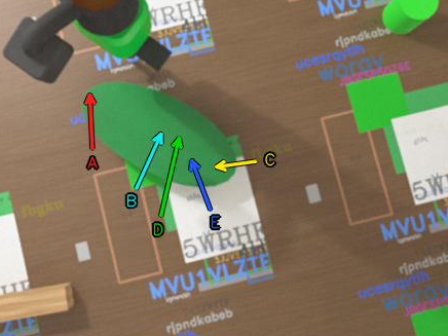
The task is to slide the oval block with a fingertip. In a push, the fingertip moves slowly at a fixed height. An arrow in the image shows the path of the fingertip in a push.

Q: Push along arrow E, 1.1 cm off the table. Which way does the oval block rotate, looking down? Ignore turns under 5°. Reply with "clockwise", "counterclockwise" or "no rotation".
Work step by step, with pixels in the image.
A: The push goes from (210, 209) to (191, 160).
In the image, it goes mostly up.
The center of mass is at (159, 135).
The push's line passes right of the center of mass.
Pushing up, right of the center of mass, turns it counterclockwise.
Answer: counterclockwise
